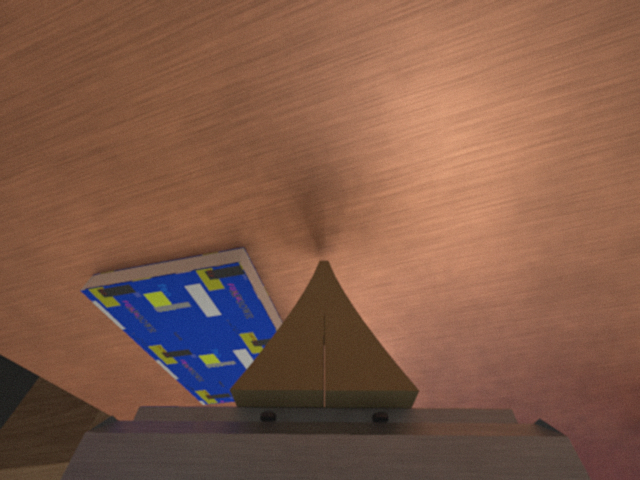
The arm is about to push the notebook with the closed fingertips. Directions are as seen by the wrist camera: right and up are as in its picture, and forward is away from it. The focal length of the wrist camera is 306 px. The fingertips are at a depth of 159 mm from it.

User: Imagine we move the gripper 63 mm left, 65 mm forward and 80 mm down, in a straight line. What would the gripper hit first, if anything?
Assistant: The notebook
